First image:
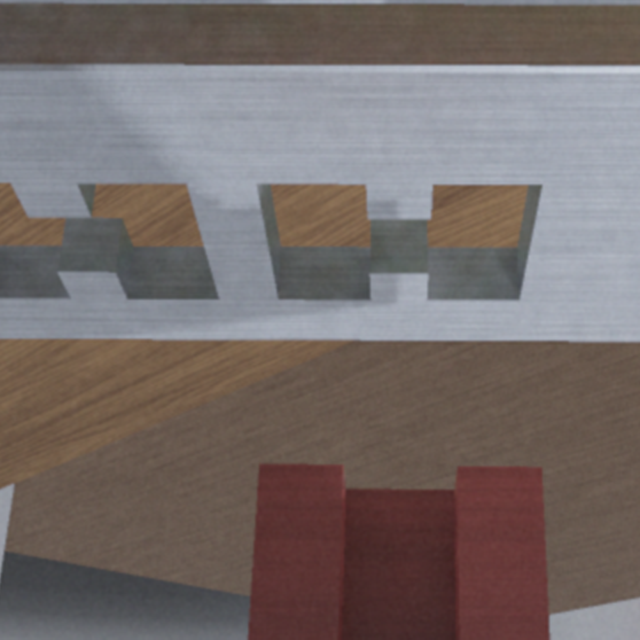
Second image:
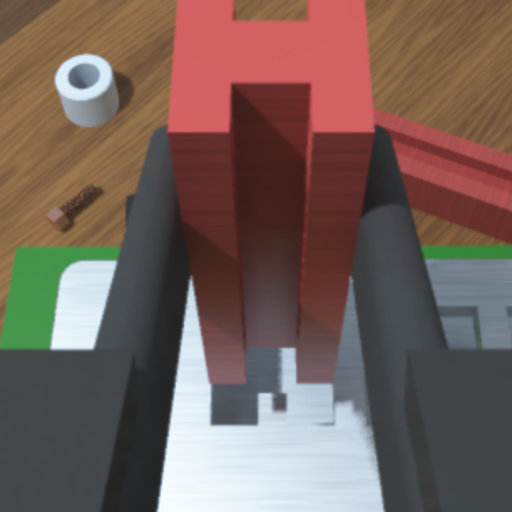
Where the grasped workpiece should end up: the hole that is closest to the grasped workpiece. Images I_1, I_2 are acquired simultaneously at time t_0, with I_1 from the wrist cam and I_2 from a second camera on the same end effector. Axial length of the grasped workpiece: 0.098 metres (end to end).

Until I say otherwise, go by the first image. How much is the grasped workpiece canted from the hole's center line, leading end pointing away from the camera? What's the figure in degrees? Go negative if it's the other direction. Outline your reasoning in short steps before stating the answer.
If it were straight, the grasped workpiece would be seen about 75° from end-on
It's seen about 75° from end-on
Its tail end leans 75 - 75 = 0°
Final answer: 0

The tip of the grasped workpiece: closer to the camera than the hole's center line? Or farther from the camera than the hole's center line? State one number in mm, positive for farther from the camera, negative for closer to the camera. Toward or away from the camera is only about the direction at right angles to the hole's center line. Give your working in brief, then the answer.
The first image: leading end at (400, 503), hole at (399, 247)
The second image: leading end at (271, 324), hole at (272, 364)
Let g be the gap along the axis, d the offset away from the first image's camera, and s the offset to the right in the first image
s ≈ 0.2 mm
In the first image it looks 25.9 mm out along the axis: 0.9 g + 0.44 d = 25.9
In the second image it looks 8.3 mm out along the axis: 0.33 g + 0.94 d + 0.01 s = 8.3
Solving: g = 29.5 mm, d = -1.5 mm
Final answer: -1.5

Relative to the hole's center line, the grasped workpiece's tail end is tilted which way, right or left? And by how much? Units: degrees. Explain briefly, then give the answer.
Leading end at (400, 503)
10 mm back along its center line: (399, 606)
If it were straight, that would be at (399, 606)
The difference has a component of 0.7 px left
At about 10.25 px/mm, that's 0.7 / 10.25 = 0.1 mm
Its tail end leans asin(0.1 / 10) = 1° that way, so its leading end points right
Final answer: 1 degree left

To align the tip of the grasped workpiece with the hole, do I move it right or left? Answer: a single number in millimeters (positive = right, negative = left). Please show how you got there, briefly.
Leading end at (400, 503), hole at (399, 247)
Gap along the axis ≈ 29.6 mm
Pushed straight in, it lands at (400, 241)
Its miss has a component of 1.4 px right
Scale that way ≈ 8.78 px/mm
Offset = 1.4 / 8.78 = 0.2 mm
Final answer: -0.2
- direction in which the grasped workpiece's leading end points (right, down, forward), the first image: [0.01, -0.86, 0.52]
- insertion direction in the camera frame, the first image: [0.01, -0.86, 0.52]
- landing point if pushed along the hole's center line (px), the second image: (271, 370)

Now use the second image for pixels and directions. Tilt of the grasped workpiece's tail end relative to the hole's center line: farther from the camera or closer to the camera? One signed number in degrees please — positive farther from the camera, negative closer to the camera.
0

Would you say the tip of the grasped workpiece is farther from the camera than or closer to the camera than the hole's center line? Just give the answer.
closer

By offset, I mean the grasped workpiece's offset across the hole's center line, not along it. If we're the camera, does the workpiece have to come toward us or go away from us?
away from us
